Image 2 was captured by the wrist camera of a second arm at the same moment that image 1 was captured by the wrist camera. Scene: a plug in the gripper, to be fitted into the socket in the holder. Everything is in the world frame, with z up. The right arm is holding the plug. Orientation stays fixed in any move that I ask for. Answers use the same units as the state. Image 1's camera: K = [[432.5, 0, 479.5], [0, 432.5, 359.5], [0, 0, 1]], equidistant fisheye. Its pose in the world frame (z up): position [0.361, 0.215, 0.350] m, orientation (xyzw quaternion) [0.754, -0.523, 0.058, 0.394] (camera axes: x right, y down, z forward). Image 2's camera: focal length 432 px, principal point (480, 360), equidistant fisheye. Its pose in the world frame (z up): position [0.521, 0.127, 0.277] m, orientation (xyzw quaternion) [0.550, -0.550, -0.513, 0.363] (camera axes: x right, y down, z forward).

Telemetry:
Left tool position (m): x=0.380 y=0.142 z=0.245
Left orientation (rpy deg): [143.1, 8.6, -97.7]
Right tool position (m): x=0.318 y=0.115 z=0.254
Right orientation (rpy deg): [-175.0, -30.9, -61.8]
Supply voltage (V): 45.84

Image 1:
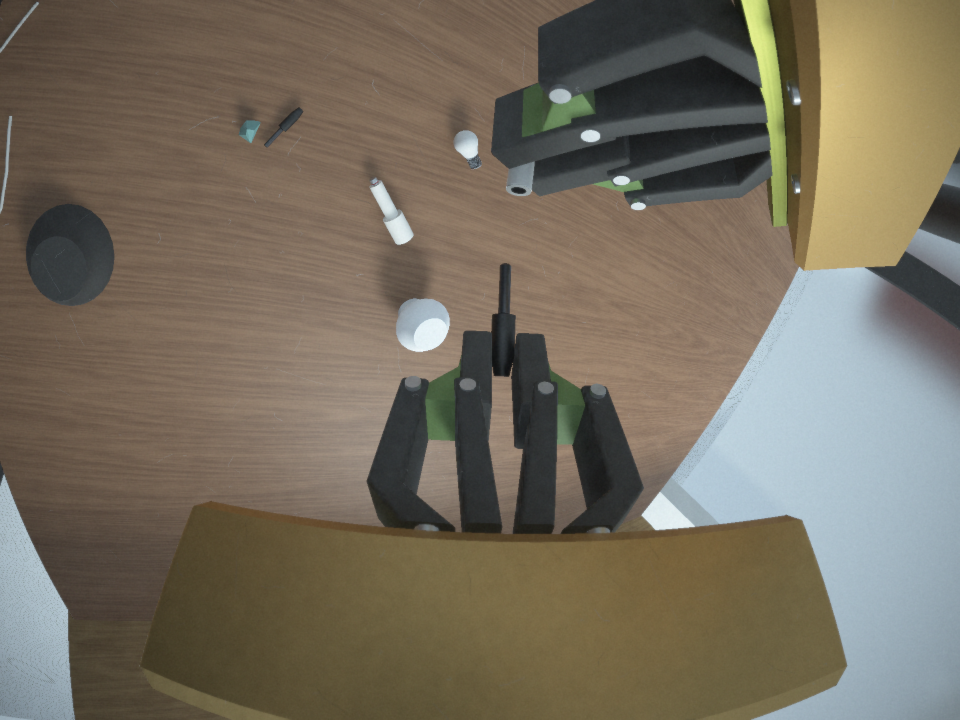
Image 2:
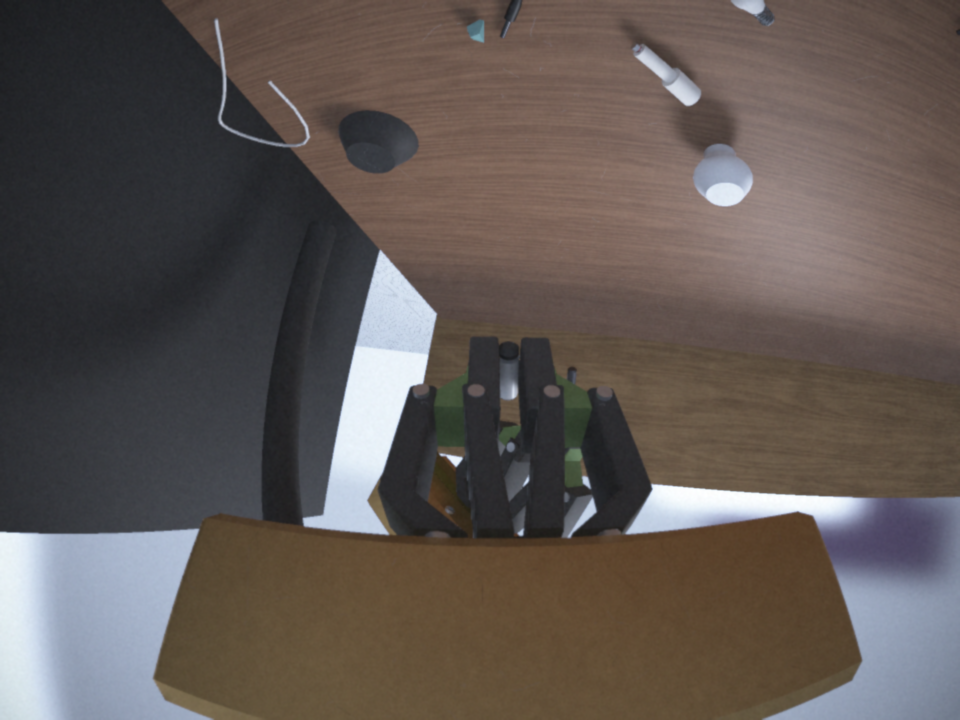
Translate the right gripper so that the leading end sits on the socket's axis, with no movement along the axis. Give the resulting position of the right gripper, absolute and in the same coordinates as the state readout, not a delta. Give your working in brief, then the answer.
Now at x=0.318 y=0.115 z=0.254
Move by x=0.013 y=0.023 z=0.023
x: 0.318 + 0.013 = 0.331
y: 0.115 + 0.023 = 0.138
z: 0.254 + 0.023 = 0.277
Answer: x=0.331 y=0.138 z=0.277
